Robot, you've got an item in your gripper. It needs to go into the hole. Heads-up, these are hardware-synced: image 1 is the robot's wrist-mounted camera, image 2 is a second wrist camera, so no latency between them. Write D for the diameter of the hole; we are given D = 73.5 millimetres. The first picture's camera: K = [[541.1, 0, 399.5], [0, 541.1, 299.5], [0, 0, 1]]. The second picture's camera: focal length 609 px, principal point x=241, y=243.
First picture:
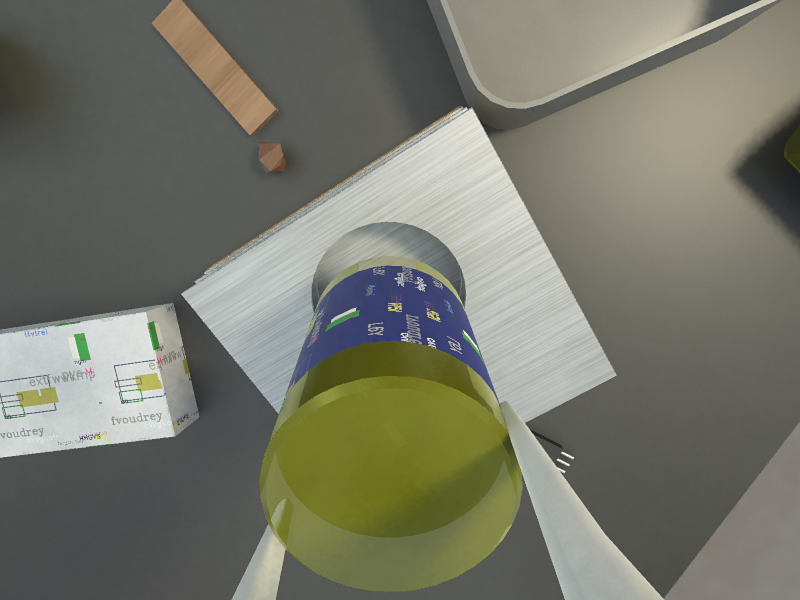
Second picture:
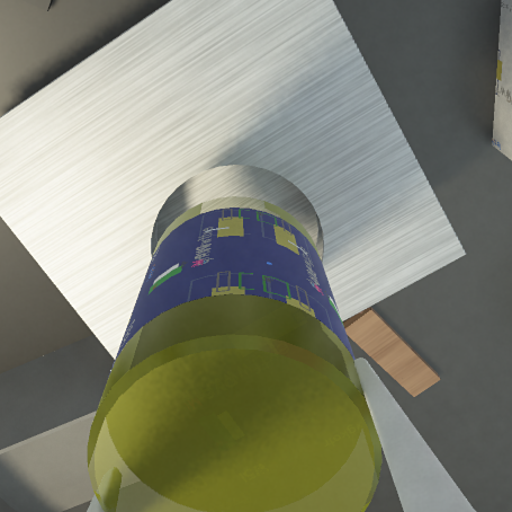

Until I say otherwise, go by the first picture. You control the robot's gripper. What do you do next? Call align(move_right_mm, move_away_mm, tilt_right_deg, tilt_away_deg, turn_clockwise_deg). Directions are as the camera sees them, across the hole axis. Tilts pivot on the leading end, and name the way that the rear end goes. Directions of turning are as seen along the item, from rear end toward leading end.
align(-0.8, -1.5, 0, 0, 0)
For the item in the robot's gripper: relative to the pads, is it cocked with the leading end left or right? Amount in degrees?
0°
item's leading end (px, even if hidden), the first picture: x=390, y=328
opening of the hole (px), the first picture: x=388, y=298
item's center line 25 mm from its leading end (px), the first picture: x=390, y=354
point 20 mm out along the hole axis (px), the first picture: x=388, y=313
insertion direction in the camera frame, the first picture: [-0.01, -0.34, 0.94]
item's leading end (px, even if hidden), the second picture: x=236, y=277
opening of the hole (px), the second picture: x=237, y=250
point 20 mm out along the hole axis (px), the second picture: x=237, y=268
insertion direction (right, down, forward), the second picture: [-0.01, -0.34, 0.94]
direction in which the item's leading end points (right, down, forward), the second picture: [-0.01, -0.35, 0.94]
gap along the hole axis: 32.4 mm
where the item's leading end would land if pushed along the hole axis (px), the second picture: x=235, y=246
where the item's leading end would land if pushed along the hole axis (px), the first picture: x=390, y=301
